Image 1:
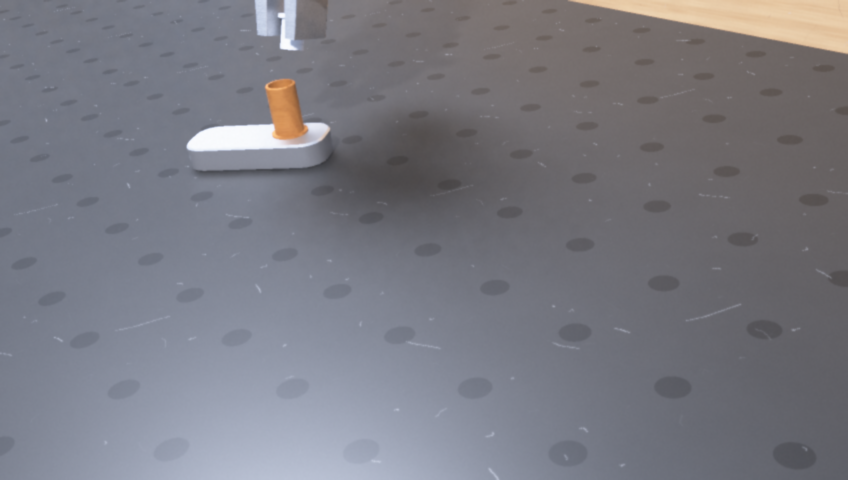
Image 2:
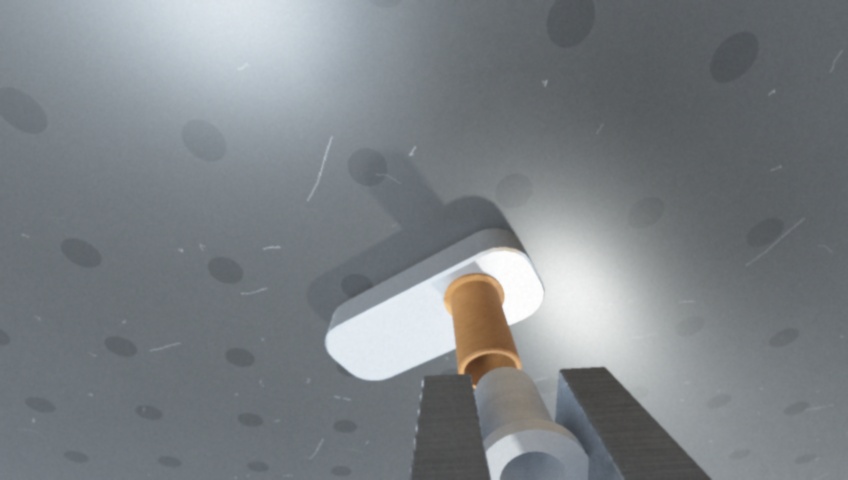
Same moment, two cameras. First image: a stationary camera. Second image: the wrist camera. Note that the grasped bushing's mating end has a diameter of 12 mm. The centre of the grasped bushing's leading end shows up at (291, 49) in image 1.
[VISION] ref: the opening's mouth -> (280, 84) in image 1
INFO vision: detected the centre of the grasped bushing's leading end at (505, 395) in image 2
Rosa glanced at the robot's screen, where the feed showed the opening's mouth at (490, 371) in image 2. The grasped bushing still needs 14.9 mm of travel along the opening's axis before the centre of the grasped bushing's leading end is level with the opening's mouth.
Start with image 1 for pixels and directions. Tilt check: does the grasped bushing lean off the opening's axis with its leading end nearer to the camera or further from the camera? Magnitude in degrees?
14° nearer
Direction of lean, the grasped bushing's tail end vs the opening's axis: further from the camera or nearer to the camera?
Further
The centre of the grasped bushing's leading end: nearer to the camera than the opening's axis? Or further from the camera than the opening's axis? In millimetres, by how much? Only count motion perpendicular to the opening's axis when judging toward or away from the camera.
8 mm further
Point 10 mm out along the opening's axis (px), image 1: (276, 65)
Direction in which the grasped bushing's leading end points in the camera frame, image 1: [-0.09, 0.97, 0.21]
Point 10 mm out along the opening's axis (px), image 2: (498, 409)
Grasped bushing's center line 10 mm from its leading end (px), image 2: (519, 436)
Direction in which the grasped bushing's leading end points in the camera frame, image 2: [0.01, -0.17, 0.99]
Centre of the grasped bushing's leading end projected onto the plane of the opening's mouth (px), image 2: (490, 335)
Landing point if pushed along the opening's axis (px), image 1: (297, 76)
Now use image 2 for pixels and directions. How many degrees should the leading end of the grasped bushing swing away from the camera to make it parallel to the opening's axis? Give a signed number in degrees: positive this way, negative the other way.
-20
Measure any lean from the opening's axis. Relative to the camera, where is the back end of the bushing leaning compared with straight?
Toward the camera
